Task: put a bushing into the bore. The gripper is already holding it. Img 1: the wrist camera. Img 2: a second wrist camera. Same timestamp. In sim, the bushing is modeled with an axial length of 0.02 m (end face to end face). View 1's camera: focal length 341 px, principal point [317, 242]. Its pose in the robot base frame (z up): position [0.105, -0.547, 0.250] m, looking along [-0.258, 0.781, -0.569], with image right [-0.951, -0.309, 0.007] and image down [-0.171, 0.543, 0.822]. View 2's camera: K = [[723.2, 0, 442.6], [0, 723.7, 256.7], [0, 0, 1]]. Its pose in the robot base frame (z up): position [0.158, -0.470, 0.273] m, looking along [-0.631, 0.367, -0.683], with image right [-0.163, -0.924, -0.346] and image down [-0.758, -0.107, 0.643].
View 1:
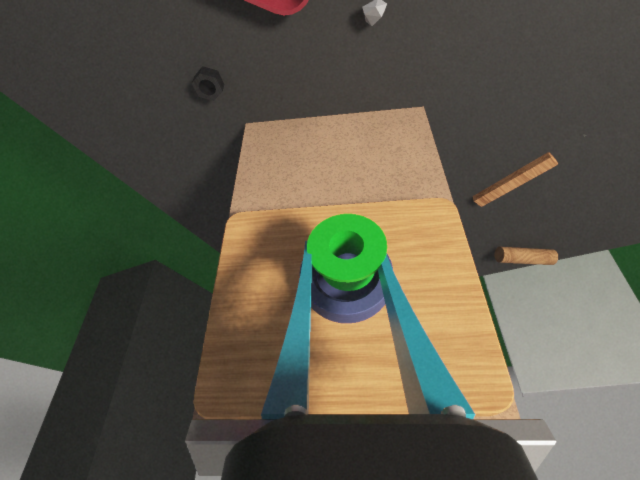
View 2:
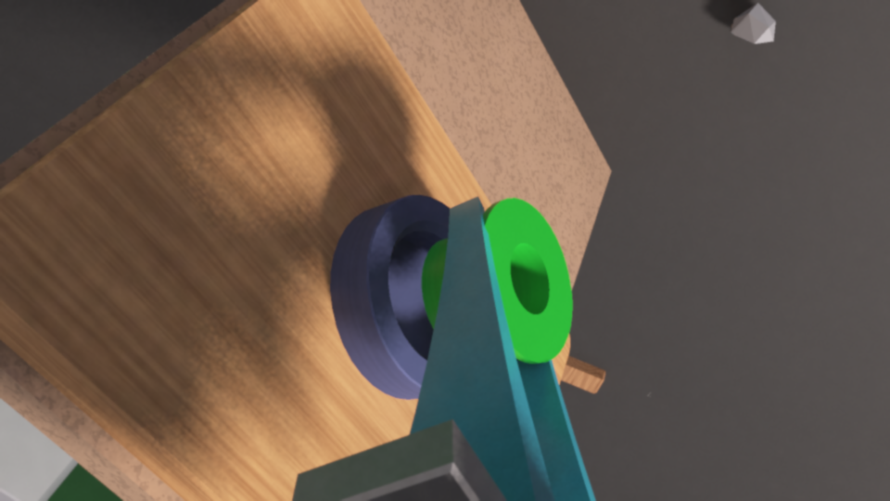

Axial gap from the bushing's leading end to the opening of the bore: 0.56 cm
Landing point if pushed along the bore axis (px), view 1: [348, 272]
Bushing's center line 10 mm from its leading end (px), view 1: [347, 255]
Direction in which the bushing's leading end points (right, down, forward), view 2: [-0.78, 0.21, 0.59]
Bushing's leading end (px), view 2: [458, 295]
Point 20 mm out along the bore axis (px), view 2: [509, 275]
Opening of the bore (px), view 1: [345, 270]
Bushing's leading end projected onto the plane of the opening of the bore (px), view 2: [439, 299]
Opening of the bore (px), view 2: [439, 292]
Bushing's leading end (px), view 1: [347, 266]
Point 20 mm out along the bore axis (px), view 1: [344, 248]
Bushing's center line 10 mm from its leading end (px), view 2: [494, 286]
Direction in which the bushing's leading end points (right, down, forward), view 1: [0.10, 0.57, 0.82]
